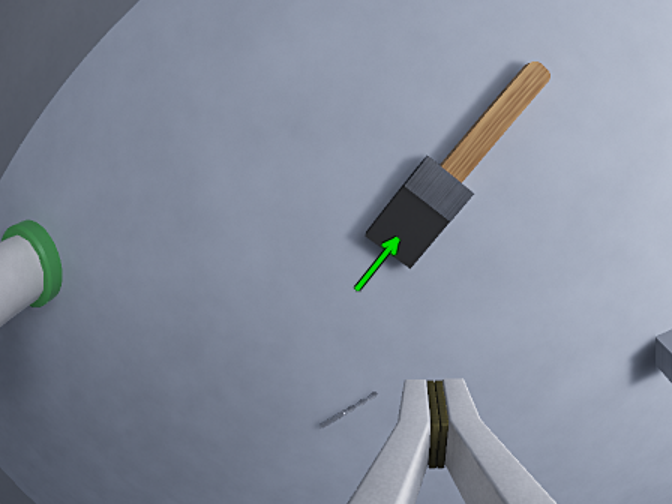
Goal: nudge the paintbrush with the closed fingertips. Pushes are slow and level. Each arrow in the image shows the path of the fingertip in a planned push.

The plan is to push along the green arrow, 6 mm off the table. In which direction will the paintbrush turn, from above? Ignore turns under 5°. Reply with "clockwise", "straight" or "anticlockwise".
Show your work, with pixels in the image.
The push goes from [357, 288] to [396, 239].
In the image, it goes mostly up.
The center of mass is at [451, 173].
The push's line passes through the center of mass.
Pushing up, through the center of mass, slides it with almost no turn.
Answer: straight
